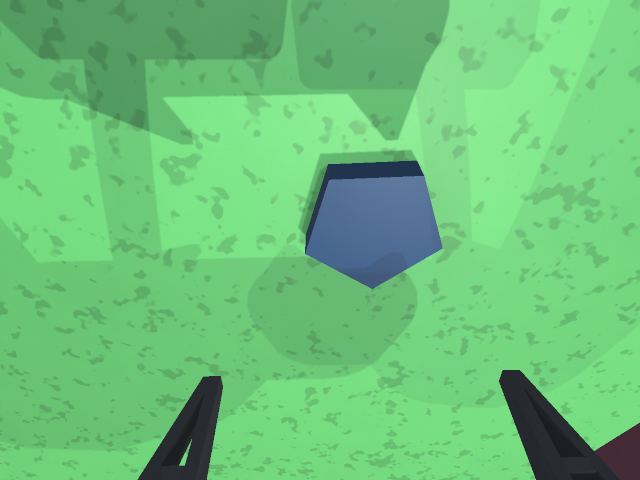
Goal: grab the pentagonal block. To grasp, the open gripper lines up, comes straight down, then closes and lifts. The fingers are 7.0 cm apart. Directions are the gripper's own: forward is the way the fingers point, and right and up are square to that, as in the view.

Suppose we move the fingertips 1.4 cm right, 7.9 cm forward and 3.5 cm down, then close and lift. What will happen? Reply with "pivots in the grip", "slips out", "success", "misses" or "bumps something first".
slips out

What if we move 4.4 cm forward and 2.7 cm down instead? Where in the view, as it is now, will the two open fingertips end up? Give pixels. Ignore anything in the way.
(253, 328) and (441, 324)
